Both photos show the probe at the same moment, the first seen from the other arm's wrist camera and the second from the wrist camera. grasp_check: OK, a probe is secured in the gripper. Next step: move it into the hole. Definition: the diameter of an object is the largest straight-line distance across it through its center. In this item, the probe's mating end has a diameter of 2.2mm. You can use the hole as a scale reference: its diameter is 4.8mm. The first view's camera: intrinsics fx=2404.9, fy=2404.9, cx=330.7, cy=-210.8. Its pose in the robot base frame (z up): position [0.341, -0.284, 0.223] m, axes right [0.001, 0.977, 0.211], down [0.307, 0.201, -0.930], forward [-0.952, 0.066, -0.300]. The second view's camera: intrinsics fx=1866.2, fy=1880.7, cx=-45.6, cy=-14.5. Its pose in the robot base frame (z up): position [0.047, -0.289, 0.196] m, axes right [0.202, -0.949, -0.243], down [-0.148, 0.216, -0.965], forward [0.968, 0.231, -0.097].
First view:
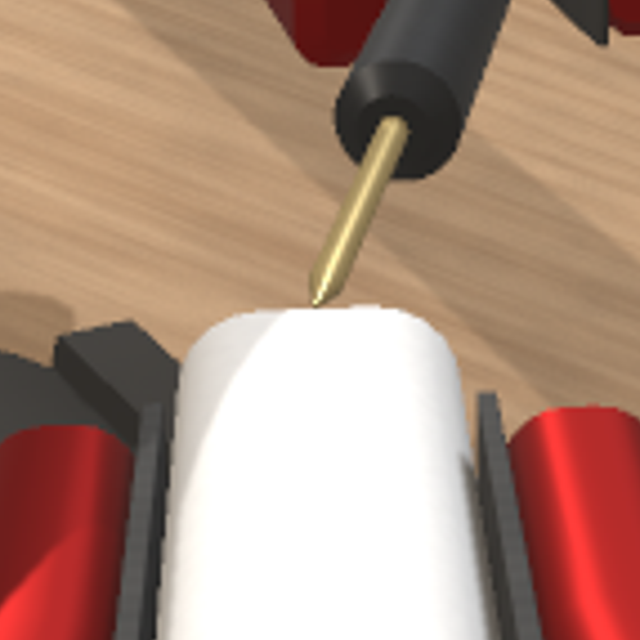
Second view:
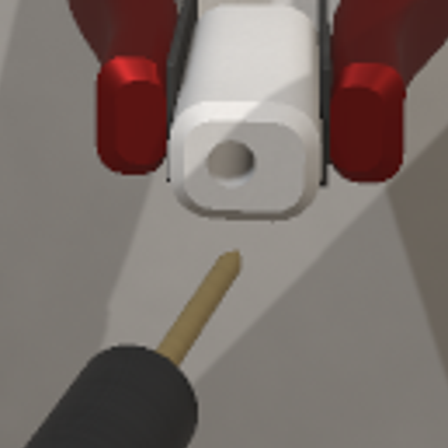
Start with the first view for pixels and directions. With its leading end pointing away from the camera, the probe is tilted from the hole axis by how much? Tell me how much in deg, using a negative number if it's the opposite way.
0

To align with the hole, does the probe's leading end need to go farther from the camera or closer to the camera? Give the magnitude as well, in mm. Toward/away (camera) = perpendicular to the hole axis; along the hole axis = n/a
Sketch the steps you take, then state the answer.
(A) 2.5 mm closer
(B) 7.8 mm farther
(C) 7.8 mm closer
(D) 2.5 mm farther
The first view: leading end at [315, 306], hole at [342, 398]
The second view: leading end at [238, 251], hole at [231, 163]
Let g be the gap along the axis, d the offset away from the first view's camera, and s the offset to the right in the first view
s ≈ -1.3 mm
In the first view it looks 5.5 mm out along the axis: 0.46 g - 0.89 d - 0.01 s = 5.5
In the second view it looks 7.7 mm out along the axis: 0.33 g + 0.94 d + 0.09 s = 7.7
Solving: g = 16.7 mm, d = 2.5 mm
Answer: A

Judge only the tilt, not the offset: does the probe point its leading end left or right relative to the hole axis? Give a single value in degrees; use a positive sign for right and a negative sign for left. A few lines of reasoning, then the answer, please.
Leading end at [315, 306]
50 mm back along its center line: [432, 42]
If it were straight, that would be at [306, 38]
The difference has a component of 125.5 px right
At about 12.4 px/mm, that's 125.5 / 12.4 = 10.1 mm
Its rear end leans asin(10.1 / 50) = 12° that way, so its leading end points left
Answer: -12
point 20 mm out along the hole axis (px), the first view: [334, 245]
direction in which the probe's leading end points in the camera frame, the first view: [-0.18, 0.22, -0.96]
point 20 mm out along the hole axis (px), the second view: [222, 237]
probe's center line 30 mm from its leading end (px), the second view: [143, 393]
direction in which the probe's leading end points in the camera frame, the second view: [0.38, -0.23, 0.90]
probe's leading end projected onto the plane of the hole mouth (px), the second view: [244, 188]
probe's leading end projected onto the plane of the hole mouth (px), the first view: [319, 441]
